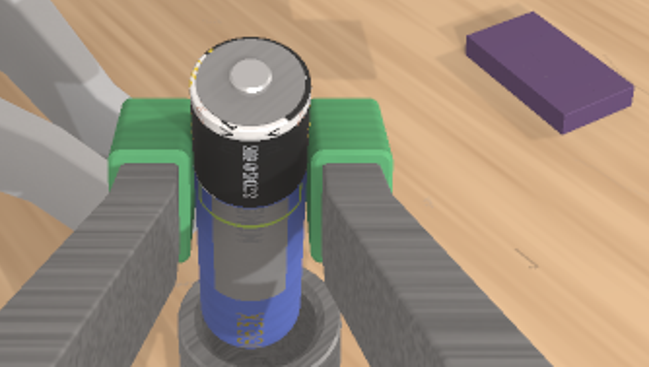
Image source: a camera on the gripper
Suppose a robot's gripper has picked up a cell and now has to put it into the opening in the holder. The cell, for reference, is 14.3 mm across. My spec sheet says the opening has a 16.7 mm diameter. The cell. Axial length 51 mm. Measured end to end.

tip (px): (250, 302)
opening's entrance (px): (259, 316)
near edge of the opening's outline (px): (260, 362)
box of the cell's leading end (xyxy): [201, 259, 299, 349]
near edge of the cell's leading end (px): (251, 349)
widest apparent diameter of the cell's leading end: 99 px
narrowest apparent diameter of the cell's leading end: 90 px
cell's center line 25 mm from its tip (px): (250, 203)
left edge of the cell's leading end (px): (200, 303)
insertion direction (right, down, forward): [0.02, 0.88, 0.48]
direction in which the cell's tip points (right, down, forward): [0.00, 0.74, 0.67]
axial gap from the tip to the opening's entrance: 3 mm
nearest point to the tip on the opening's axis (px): (259, 302)
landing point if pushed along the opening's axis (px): (250, 316)
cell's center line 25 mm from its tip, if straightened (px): (247, 169)
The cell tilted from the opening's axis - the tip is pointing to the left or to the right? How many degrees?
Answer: 1° left
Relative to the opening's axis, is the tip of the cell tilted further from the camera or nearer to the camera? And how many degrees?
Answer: 13° further
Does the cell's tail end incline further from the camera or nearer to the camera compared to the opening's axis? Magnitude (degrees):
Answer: 13° nearer
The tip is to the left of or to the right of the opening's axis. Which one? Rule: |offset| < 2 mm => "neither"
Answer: neither
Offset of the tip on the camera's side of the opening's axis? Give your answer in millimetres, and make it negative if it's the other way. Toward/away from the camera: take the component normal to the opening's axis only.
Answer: 0
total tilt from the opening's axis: 13°
